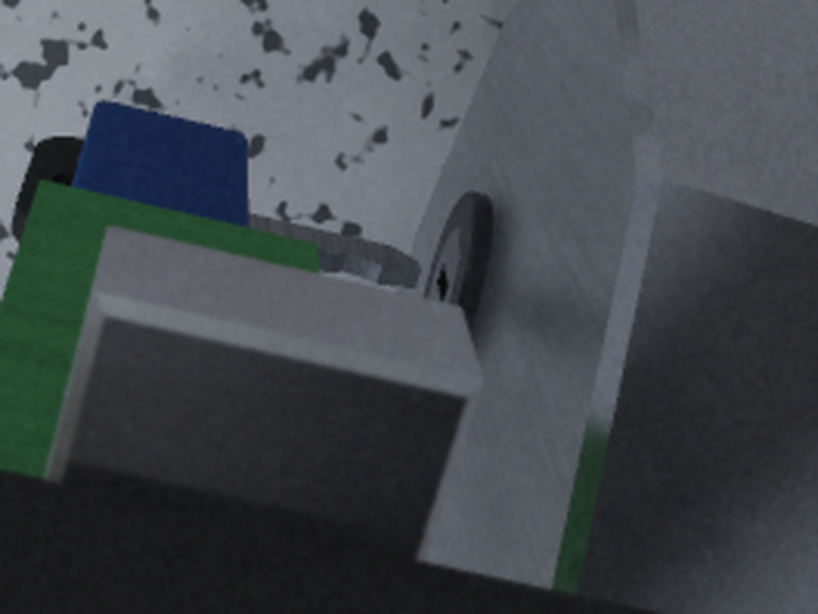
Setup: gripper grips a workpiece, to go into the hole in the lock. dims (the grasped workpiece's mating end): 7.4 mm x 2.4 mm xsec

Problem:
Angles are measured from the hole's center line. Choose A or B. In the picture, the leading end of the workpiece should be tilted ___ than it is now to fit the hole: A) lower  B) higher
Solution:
A
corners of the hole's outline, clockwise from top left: [443, 261], [449, 285], [442, 306], [437, 281]
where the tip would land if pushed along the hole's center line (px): [443, 283]
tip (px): [417, 275]
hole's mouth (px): [443, 283]

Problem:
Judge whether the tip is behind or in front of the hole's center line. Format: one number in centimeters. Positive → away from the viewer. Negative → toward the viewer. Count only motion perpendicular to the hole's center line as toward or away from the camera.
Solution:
0.0

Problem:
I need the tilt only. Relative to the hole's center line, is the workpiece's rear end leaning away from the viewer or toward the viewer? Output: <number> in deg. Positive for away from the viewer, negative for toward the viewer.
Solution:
-4

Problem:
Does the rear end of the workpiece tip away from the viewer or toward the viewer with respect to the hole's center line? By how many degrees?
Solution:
4 degrees toward
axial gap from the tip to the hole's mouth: 0.3 cm
